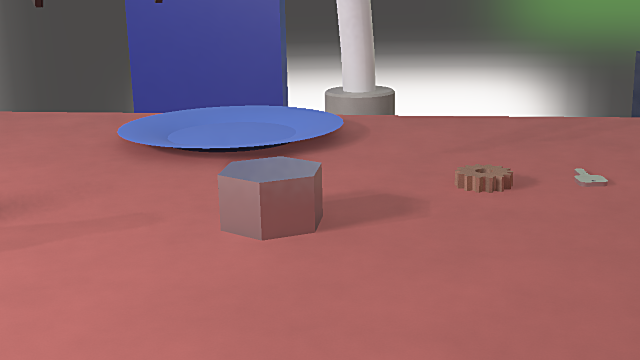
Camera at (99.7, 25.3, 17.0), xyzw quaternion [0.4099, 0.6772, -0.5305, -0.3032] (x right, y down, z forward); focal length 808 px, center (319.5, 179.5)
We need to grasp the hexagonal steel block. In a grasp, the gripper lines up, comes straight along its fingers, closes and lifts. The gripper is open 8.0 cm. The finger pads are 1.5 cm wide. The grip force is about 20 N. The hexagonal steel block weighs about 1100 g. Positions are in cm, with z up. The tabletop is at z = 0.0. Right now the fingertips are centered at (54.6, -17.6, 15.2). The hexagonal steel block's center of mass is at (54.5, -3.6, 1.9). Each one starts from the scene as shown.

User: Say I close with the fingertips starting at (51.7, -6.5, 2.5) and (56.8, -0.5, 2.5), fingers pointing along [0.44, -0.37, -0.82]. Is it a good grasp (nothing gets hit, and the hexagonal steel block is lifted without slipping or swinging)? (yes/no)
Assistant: yes

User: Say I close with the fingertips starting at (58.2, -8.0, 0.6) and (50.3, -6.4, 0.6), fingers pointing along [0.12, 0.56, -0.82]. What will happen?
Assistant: It slips out as the fingers close.

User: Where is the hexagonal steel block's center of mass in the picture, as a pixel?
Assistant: (271, 196)

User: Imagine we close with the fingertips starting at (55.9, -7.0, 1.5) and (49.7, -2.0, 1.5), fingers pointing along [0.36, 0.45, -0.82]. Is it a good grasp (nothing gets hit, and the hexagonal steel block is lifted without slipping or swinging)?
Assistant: No

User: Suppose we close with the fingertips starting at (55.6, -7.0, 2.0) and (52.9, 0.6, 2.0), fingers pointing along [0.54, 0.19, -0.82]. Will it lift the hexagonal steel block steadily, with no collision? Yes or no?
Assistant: Yes

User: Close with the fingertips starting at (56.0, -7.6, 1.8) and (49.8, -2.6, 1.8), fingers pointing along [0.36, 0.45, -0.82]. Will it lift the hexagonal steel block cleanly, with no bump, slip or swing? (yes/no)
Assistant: no

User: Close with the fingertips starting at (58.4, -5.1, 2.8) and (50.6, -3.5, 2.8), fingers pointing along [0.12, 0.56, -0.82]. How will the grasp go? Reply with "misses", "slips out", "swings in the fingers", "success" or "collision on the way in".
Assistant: success

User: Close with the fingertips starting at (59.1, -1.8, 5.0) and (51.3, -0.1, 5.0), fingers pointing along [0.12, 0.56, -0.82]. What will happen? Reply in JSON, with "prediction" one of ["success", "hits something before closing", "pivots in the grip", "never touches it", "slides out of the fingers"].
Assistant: {"prediction": "never touches it"}

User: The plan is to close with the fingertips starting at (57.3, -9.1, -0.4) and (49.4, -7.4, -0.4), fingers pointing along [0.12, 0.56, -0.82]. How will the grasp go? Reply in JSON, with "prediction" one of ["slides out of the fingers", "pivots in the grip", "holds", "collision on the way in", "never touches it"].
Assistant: {"prediction": "collision on the way in"}

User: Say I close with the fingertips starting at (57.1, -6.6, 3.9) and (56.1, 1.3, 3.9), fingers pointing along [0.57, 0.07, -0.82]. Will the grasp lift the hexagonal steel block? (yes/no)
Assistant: no

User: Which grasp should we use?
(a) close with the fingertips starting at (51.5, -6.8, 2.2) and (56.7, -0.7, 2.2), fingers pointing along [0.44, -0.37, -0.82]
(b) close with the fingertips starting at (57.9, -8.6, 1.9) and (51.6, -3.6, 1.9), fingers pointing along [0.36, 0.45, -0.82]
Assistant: (a)
